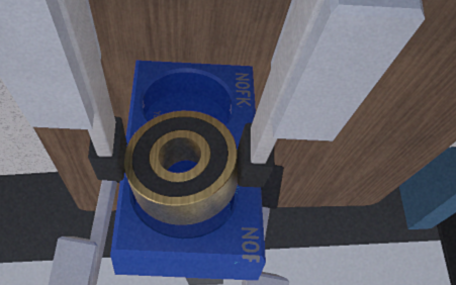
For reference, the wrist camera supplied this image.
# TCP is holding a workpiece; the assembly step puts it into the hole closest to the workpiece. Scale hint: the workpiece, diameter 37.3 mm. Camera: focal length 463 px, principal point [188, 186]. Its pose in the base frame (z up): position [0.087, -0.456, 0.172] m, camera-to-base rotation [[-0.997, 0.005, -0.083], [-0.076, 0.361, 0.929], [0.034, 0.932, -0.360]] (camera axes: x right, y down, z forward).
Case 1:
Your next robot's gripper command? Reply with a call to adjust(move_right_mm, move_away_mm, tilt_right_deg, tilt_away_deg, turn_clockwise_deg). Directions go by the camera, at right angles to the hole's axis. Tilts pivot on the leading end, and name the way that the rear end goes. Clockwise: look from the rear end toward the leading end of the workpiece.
adjust(0.0, 0.0, 9, 3, 0)

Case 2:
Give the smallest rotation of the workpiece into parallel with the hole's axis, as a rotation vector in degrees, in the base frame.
[2, 2, -9]

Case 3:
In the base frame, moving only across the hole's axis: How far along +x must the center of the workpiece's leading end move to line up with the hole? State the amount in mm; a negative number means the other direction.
0

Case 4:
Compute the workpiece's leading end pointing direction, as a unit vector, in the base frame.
[-0.18, 0.97, 0.17]

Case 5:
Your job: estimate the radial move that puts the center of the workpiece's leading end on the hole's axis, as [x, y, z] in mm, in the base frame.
[0.0, 0.0, 0.0]

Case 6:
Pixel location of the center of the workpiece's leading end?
[184, 177]

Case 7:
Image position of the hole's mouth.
[184, 189]

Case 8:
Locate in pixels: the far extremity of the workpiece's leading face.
[187, 134]

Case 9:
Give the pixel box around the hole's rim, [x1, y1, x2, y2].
[132, 149, 234, 235]

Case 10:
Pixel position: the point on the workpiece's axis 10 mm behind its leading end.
[181, 161]

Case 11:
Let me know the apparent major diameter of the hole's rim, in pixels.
102 px

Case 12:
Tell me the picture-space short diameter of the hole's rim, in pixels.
86 px

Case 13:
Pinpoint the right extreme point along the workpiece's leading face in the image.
[238, 176]

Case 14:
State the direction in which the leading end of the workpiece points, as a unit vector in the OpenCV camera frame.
[0.11, 0.51, 0.86]

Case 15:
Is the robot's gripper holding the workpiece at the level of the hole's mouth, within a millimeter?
no

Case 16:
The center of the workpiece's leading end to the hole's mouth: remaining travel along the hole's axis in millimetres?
8 mm

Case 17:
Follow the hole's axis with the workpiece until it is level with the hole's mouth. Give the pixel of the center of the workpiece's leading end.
[184, 189]
